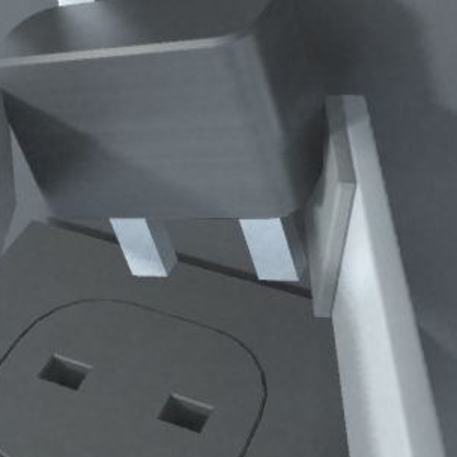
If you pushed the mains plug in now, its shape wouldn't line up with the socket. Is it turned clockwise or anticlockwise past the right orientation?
It's turned anticlockwise past it.
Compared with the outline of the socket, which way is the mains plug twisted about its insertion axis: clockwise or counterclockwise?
It's twisted counterclockwise.
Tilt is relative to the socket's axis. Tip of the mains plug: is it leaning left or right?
Right.
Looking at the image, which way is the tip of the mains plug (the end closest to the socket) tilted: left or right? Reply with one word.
right
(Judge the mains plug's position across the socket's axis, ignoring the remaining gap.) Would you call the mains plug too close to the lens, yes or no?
No
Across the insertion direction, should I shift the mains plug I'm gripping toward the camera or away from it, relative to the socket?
I should shift it toward the camera.
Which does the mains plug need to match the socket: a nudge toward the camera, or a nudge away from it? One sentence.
It needs a nudge toward the camera.
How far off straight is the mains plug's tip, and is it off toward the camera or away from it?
9.6°, toward the camera
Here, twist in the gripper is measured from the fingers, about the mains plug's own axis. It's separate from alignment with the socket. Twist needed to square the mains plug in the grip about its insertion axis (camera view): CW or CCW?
CCW
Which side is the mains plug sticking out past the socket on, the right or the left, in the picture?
right
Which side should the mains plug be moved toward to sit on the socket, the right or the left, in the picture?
left
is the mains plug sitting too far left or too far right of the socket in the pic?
too far right
